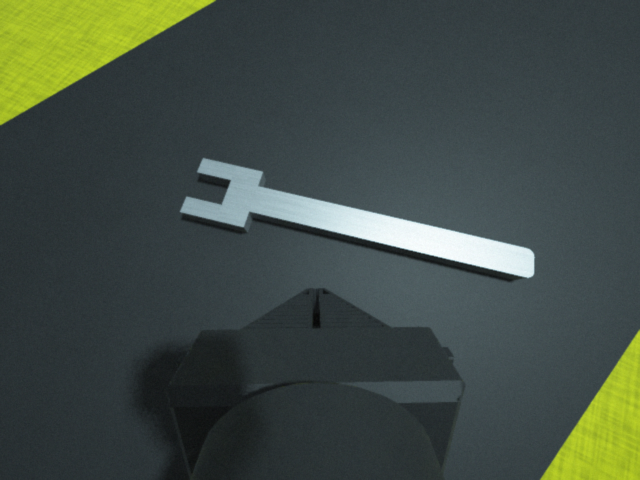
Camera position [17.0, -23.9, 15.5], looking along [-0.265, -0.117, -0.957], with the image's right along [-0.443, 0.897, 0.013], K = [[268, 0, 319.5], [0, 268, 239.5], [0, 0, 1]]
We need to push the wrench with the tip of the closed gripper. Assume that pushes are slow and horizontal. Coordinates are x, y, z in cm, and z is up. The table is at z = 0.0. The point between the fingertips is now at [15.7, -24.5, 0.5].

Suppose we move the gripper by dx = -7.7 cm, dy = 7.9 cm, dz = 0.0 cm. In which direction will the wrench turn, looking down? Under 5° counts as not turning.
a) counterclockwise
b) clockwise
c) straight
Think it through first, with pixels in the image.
The push goes from [316, 294] to [493, 236].
In the image, it goes mostly right.
The center of mass is at [340, 222].
The push's line passes below the center of mass.
Pushing right, below the center of mass, turns it counterclockwise.
Answer: a
